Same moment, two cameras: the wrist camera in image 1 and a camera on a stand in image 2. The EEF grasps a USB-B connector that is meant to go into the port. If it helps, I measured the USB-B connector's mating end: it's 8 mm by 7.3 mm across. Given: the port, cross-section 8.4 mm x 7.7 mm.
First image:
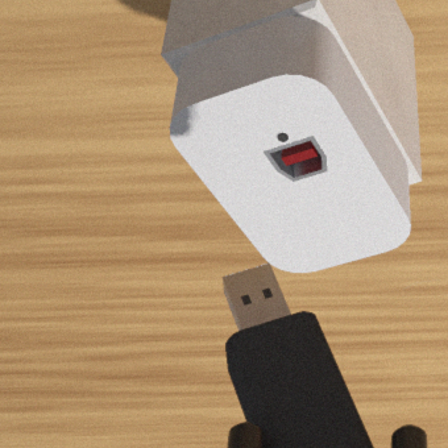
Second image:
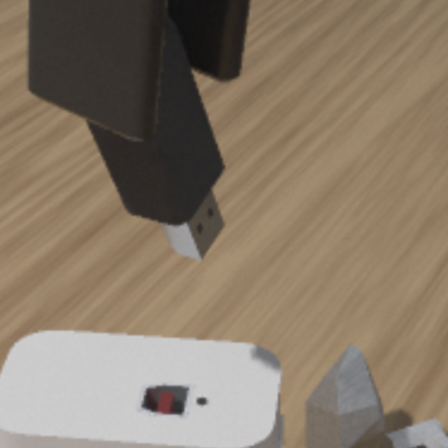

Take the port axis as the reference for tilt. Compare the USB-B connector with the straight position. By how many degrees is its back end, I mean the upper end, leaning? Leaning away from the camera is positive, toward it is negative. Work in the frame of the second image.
-17°

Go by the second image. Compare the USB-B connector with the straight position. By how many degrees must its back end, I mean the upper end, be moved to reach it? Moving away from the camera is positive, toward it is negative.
+17°

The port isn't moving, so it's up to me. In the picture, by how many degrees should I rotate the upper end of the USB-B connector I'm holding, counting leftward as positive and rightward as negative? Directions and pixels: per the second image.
-15°

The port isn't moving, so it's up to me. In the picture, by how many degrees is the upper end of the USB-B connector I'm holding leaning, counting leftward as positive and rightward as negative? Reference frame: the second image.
15°

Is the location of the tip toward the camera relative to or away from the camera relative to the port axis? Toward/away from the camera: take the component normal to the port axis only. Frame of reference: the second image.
away

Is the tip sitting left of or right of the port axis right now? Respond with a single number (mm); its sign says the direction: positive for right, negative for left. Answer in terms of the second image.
+5.9

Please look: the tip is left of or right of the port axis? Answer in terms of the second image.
right

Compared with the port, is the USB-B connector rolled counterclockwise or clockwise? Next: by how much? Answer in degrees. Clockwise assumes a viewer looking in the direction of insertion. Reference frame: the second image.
25 degrees clockwise

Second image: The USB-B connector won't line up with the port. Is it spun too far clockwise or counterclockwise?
It's spun 25° too far clockwise.
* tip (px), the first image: [246, 281]
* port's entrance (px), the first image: [299, 160]
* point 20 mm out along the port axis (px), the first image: [294, 243]
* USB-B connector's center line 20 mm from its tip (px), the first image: [287, 383]
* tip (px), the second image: [195, 238]
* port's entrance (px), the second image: [164, 399]
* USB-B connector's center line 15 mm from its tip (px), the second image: [170, 176]
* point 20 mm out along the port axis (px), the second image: [161, 306]
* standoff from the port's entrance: 30.0 mm
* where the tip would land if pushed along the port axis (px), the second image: [197, 381]
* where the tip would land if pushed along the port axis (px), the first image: [258, 151]
